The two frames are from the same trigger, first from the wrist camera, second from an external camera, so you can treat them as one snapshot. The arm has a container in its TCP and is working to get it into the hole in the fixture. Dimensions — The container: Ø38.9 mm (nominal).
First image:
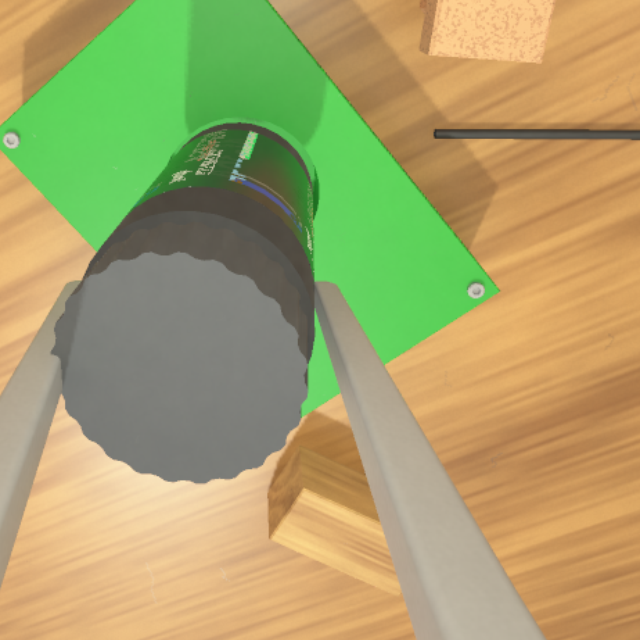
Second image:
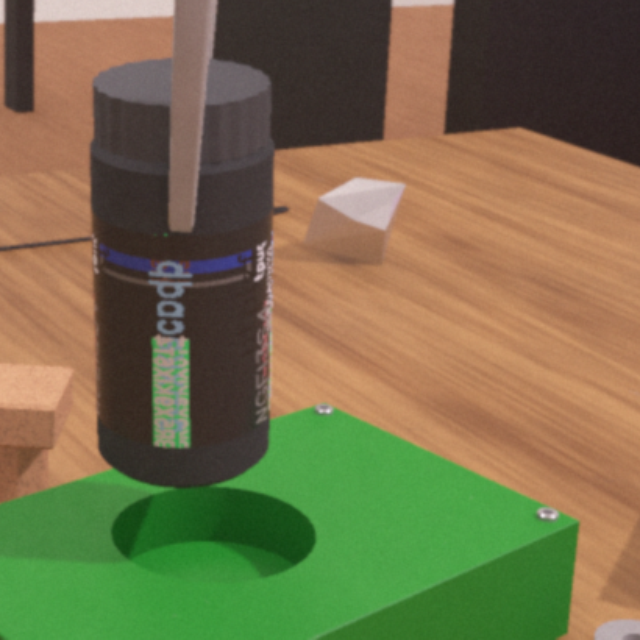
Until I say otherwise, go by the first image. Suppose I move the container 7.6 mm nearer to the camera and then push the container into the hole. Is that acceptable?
Not yet. That move goes the wrong way. Tilt the container's tail end 4.9° to the right, pivoting on its leading end. Shift the container 7.6 mm further from the camera. Then guide it straight in.

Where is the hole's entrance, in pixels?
(239, 194)

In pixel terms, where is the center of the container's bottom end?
(238, 192)

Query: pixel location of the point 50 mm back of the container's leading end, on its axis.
(212, 268)

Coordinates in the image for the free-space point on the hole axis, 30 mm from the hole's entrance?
(237, 232)

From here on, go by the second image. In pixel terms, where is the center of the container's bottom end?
(183, 448)

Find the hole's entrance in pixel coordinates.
(213, 531)

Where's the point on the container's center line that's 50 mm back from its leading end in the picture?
(182, 244)

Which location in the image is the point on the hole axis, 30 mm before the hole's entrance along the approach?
(218, 411)

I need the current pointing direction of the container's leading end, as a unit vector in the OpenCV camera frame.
[-0.01, 0.93, 0.35]

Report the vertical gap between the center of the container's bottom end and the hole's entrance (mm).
20.5 mm

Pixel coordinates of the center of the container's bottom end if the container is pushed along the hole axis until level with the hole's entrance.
(181, 530)

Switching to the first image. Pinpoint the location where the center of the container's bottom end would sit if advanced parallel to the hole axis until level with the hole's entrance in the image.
(240, 170)

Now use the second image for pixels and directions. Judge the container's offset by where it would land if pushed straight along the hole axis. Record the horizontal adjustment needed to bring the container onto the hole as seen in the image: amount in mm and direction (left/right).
7.6 mm right

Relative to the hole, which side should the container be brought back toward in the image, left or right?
Right
